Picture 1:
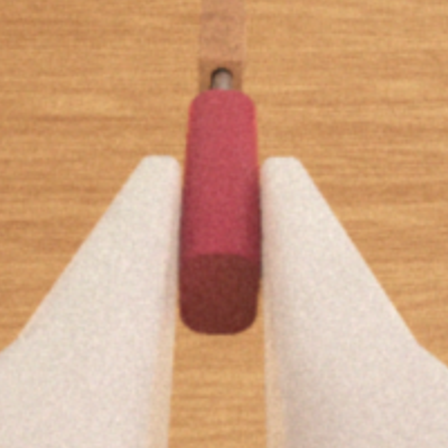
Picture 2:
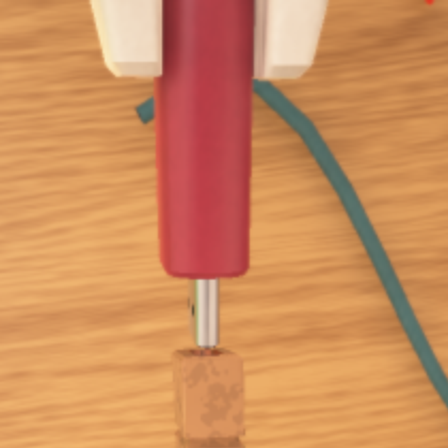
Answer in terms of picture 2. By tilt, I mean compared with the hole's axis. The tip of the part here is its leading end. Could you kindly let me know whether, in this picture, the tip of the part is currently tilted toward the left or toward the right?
The tip is tilted toward the left.
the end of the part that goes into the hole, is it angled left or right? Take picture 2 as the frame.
left
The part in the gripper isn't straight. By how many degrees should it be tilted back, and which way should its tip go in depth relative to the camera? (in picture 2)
12°, tip toward the camera
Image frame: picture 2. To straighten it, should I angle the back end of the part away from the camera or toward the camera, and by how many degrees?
Away from the camera, 12 degrees
